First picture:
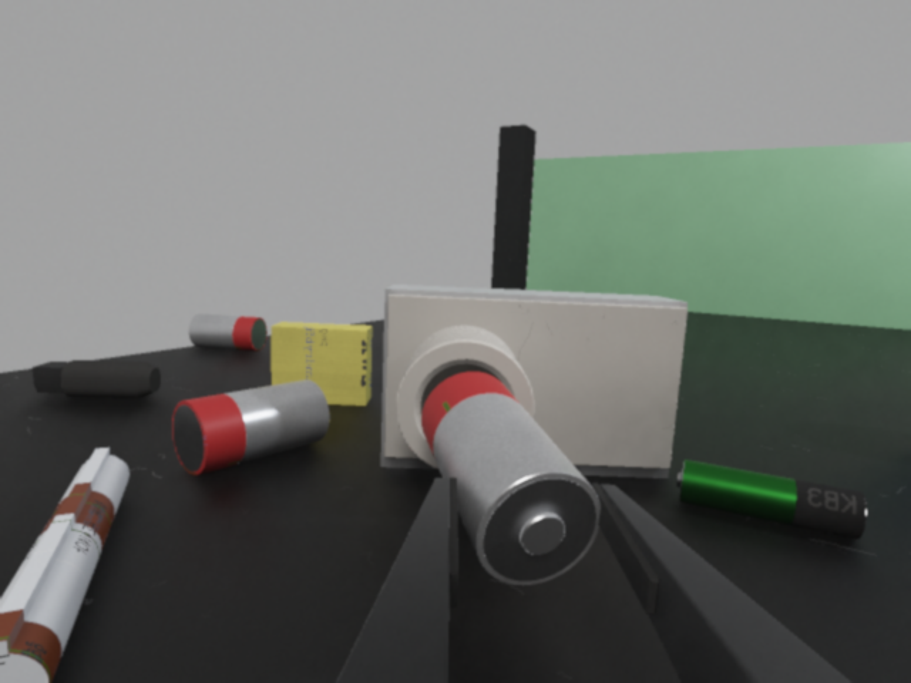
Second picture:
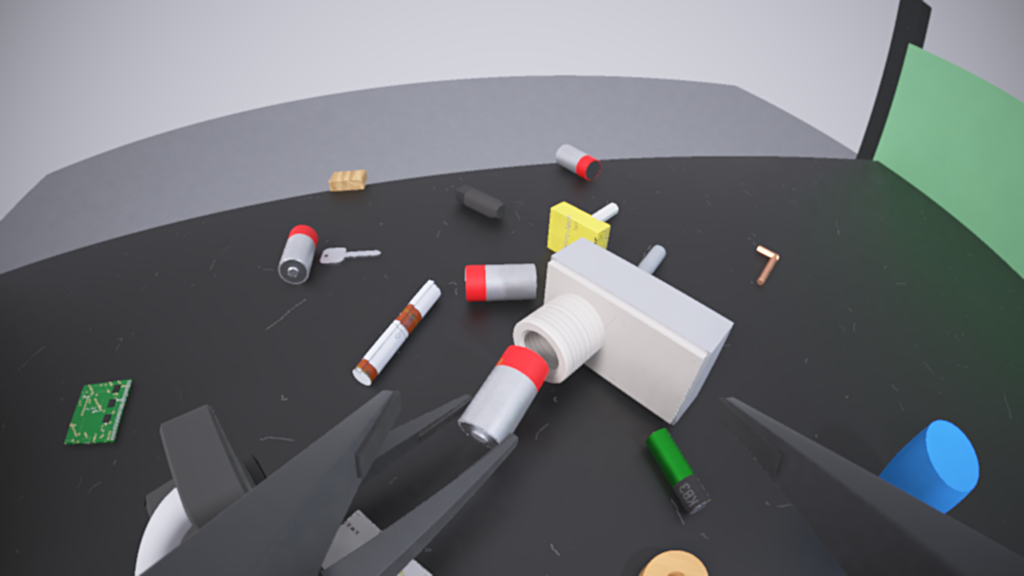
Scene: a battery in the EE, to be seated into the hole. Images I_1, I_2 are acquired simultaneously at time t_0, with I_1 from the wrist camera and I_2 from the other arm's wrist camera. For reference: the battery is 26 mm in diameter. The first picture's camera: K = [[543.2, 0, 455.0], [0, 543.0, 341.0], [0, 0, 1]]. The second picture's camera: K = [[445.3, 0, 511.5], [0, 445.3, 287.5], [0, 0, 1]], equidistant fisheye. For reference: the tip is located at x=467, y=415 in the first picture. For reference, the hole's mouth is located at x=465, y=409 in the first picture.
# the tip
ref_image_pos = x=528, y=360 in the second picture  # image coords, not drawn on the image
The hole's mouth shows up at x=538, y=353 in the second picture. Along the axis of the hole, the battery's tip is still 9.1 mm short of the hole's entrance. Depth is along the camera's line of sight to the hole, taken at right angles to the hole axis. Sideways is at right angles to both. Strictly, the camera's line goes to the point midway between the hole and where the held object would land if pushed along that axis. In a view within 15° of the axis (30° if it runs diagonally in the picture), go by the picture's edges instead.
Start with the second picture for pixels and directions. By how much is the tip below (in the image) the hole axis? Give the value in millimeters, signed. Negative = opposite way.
0
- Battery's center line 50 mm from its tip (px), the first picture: x=541, y=531
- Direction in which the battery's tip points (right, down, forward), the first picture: [-0.27, -0.32, 0.91]
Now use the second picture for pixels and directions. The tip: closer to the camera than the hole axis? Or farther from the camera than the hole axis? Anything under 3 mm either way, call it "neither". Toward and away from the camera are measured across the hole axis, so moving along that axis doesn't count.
neither
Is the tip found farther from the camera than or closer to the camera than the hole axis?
Closer
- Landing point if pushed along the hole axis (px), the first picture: x=466, y=405
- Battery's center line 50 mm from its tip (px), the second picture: x=480, y=435
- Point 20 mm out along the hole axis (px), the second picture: x=513, y=372
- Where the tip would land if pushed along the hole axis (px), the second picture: x=539, y=352
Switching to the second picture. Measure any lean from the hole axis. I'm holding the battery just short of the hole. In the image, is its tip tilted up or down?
Up
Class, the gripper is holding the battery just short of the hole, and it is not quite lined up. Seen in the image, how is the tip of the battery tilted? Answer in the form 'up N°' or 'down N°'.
up 18°
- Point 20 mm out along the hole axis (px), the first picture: x=467, y=431
